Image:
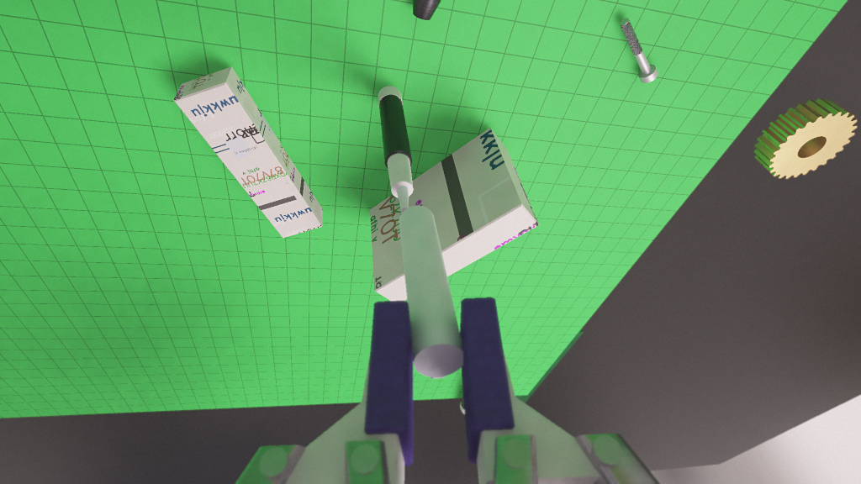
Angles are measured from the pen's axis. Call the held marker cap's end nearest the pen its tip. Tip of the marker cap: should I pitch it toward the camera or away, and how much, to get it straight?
Toward, 10.6°
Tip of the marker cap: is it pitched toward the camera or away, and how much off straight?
Away, 10.6°
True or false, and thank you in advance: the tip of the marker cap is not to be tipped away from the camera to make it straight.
True
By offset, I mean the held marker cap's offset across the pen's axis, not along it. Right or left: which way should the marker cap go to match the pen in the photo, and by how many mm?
Left, 3 mm
